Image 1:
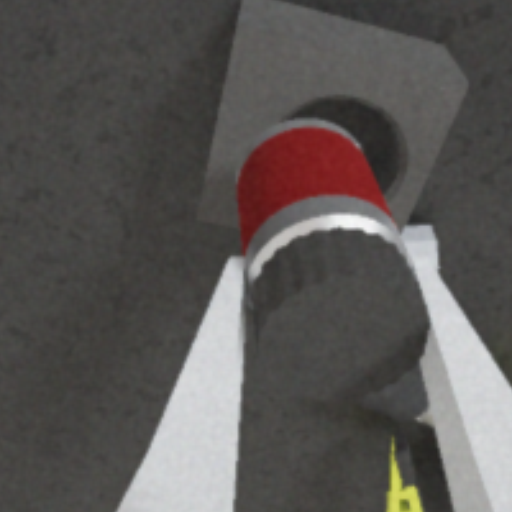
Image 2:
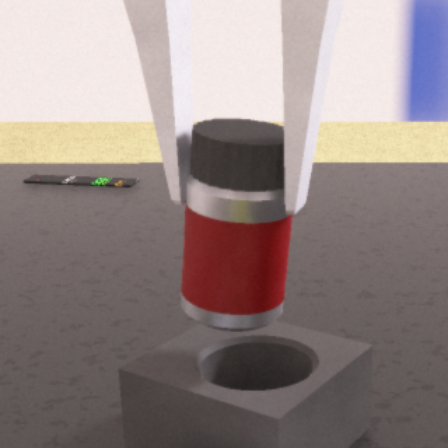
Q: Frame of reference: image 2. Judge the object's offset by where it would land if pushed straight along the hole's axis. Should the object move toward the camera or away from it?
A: toward
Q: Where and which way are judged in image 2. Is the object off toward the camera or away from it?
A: away
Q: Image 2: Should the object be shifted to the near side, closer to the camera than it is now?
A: Yes
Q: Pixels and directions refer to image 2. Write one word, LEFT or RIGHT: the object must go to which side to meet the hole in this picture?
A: RIGHT
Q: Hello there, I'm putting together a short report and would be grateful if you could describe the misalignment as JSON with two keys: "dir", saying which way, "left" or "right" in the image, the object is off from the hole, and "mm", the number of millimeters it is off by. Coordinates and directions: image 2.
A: {"dir": "left", "mm": 6.7}
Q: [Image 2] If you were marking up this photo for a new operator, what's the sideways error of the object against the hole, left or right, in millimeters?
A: Left, 6.7 mm
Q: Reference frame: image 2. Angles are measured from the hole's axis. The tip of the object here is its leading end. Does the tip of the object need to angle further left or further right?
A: Further right
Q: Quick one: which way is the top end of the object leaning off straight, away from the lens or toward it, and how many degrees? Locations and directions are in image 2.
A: Toward the lens, 3.1°
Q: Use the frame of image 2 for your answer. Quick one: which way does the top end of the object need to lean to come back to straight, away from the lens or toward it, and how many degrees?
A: Away from the lens, 3.1°
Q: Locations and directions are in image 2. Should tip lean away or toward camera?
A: toward
